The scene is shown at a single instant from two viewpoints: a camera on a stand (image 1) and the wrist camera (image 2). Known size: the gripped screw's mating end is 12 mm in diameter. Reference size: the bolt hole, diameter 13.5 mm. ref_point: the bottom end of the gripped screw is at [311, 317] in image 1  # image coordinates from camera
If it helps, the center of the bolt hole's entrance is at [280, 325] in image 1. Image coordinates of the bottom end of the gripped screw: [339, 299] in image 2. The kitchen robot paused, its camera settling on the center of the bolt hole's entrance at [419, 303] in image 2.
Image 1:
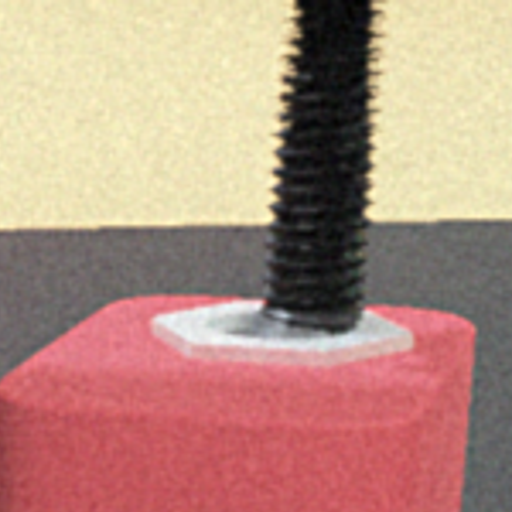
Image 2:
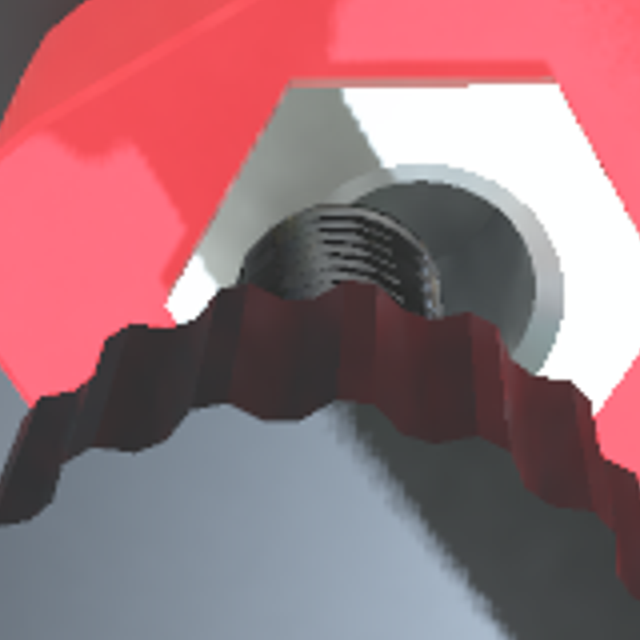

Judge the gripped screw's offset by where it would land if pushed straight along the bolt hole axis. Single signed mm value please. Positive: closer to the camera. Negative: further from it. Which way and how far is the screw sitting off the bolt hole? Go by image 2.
1

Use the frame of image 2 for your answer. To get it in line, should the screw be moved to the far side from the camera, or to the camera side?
To the far side from the camera, 1 mm.

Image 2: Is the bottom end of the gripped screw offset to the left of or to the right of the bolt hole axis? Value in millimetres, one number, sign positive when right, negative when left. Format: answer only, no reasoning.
-5

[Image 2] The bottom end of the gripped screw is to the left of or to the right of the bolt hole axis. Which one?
left

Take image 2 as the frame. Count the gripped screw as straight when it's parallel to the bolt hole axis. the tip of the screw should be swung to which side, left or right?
left

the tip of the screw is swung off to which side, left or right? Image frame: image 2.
right

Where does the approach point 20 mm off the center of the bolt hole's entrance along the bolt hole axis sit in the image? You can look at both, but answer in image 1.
[290, 135]

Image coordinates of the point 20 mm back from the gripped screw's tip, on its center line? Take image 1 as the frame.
[326, 129]

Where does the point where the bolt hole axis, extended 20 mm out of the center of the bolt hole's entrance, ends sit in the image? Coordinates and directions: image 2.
[437, 457]

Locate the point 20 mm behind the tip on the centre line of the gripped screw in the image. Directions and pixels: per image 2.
[327, 453]

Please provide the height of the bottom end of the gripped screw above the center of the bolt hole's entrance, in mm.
0

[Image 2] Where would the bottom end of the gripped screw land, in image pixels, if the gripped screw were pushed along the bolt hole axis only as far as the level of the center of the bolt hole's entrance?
[339, 296]

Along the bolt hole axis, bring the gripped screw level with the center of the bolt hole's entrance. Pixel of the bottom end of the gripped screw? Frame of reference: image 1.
[311, 320]
